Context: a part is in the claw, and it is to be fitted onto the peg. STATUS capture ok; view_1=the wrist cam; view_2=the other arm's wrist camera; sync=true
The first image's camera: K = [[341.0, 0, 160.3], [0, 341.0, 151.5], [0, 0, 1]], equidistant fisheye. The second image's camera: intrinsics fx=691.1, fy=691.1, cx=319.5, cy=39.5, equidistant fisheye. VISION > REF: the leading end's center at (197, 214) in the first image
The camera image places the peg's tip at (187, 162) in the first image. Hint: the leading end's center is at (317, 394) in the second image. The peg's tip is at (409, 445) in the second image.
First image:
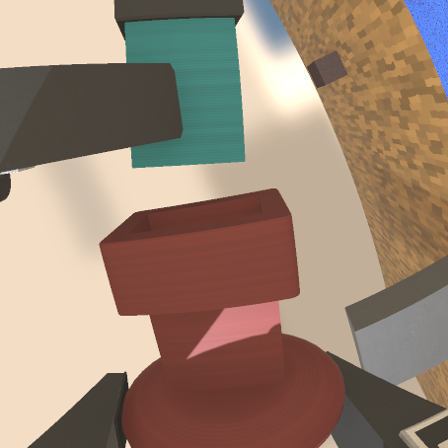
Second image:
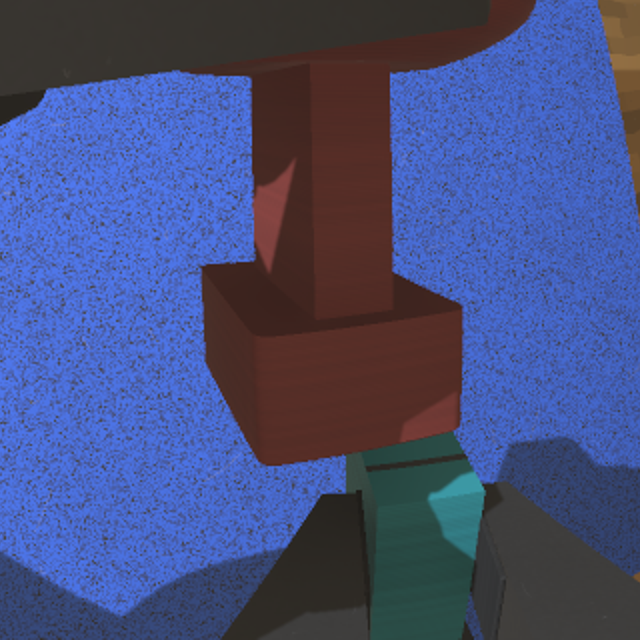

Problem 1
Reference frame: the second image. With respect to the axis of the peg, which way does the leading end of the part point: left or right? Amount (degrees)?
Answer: 1° right

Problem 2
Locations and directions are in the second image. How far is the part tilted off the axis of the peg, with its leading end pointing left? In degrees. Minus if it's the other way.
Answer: -1

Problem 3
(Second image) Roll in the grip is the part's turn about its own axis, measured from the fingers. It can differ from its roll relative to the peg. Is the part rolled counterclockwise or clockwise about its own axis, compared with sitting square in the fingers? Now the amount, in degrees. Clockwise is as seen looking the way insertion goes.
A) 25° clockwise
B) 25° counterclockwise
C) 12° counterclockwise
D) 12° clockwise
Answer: C

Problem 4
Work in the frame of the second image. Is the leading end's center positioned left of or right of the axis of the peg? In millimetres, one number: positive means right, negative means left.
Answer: -13

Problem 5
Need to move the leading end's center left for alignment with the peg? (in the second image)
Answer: No

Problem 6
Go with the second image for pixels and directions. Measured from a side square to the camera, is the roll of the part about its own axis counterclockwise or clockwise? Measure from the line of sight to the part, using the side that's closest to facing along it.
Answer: Counterclockwise

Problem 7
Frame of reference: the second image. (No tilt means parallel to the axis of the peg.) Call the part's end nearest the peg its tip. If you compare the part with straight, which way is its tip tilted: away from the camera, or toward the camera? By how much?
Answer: Toward the camera, 9 degrees

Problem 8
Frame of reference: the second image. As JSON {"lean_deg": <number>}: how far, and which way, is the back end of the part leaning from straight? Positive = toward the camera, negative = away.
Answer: {"lean_deg": -9}

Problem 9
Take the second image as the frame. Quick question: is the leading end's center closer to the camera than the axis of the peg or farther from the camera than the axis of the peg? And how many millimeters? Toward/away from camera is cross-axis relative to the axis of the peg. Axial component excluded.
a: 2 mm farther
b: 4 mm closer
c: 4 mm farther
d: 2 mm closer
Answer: d

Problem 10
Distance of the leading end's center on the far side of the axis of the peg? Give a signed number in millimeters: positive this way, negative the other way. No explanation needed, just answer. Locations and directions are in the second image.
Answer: -2

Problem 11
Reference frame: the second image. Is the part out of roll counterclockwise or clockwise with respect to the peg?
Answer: Counterclockwise

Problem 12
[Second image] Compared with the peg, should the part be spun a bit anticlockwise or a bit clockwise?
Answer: clockwise
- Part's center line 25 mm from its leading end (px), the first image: (217, 318)
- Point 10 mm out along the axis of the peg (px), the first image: (189, 204)
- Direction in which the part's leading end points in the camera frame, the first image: [-0.21, -0.98, -0.04]
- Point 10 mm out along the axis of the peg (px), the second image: (412, 387)
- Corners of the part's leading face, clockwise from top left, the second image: (203, 361), (354, 343), (466, 429), (261, 469)
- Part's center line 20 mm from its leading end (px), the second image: (314, 252)
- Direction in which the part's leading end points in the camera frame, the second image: [0.02, 0.99, -0.10]
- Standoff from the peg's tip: 10 mm
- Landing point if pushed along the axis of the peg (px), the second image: (318, 450)
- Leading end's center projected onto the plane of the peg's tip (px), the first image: (195, 167)
